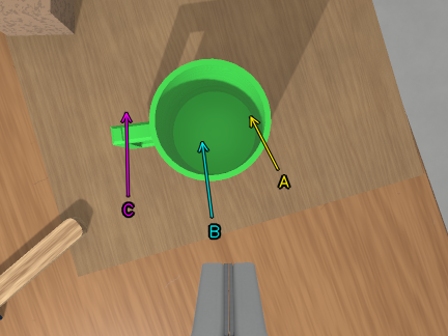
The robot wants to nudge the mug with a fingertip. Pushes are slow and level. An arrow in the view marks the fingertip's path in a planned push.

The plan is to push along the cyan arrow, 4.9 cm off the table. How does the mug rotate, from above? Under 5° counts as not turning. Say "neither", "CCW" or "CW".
neither
